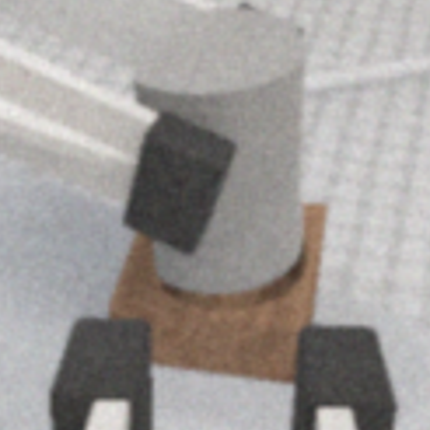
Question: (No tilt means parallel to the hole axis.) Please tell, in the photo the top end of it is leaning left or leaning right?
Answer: left
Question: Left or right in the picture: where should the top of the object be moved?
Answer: Right
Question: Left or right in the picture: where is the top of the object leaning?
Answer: Left
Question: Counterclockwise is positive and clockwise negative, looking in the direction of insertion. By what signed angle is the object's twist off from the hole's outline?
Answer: -5°
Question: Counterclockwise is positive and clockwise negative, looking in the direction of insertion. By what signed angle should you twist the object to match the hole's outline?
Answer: +5°
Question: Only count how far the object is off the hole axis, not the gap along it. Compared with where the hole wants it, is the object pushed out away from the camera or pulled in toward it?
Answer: Pulled in
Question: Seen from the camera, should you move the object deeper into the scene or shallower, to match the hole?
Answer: Deeper
